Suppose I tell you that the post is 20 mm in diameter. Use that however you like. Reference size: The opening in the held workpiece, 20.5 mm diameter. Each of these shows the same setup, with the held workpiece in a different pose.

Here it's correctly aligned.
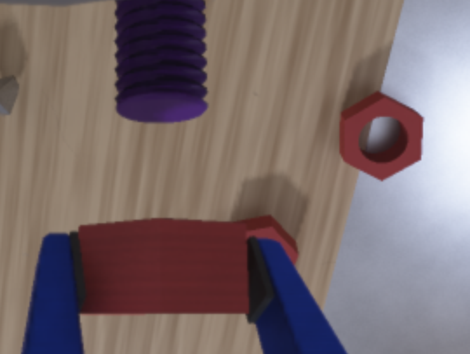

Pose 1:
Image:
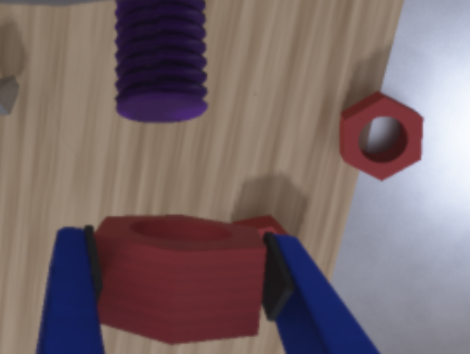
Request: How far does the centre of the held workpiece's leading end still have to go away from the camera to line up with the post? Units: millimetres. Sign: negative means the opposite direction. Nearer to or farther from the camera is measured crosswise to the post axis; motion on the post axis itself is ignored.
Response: 5
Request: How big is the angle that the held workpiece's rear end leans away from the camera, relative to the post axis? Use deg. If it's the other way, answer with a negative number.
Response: 18
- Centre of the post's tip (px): [161, 111]

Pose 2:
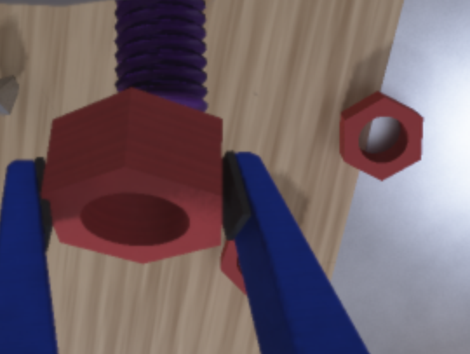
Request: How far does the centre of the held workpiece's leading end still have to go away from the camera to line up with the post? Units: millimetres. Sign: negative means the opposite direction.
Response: 7
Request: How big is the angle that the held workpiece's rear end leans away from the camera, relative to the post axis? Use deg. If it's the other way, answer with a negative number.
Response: -21
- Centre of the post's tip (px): [161, 111]

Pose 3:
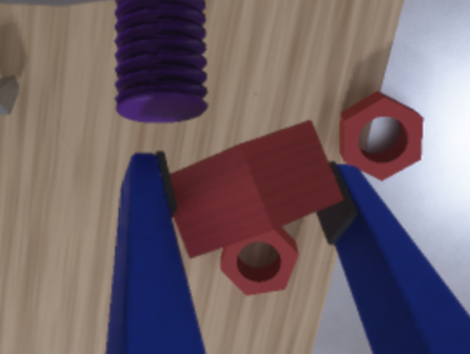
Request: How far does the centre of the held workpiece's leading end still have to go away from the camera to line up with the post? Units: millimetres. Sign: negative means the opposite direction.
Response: -3
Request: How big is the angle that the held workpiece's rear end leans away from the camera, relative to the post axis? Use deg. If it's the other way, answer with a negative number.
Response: 8
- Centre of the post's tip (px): [161, 111]

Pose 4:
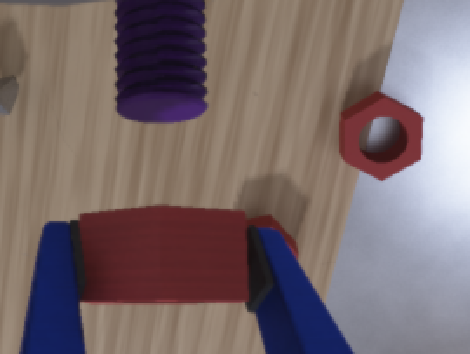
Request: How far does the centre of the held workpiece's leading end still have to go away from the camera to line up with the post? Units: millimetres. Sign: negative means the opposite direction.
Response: 0
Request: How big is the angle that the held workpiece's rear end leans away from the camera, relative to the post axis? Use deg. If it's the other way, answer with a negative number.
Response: 0
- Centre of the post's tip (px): [161, 111]

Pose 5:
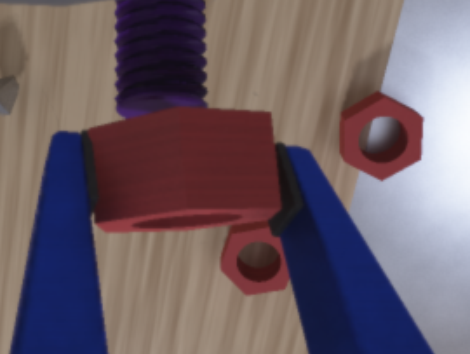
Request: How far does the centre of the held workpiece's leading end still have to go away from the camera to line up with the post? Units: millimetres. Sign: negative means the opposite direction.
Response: 15
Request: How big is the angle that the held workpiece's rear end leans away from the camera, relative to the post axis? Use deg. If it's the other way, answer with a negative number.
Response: 1
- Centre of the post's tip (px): [161, 111]

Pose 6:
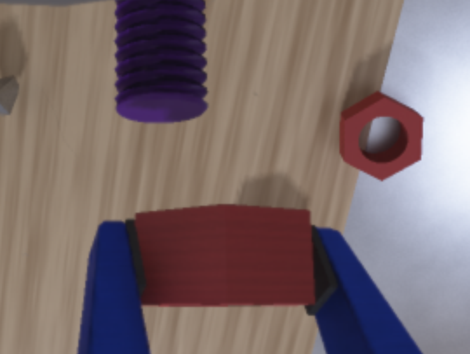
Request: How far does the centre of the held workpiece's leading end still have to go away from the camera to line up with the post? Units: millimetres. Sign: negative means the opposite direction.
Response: 5
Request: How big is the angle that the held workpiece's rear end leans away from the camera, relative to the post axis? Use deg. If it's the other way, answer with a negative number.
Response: 0
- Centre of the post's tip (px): [161, 111]

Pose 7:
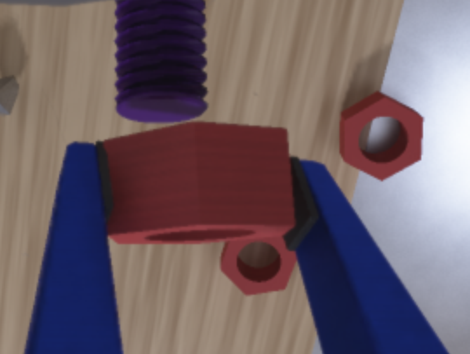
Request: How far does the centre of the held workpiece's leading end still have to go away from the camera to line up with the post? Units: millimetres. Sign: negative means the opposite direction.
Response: 14
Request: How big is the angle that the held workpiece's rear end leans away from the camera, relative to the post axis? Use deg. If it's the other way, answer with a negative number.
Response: 1
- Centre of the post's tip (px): [161, 111]
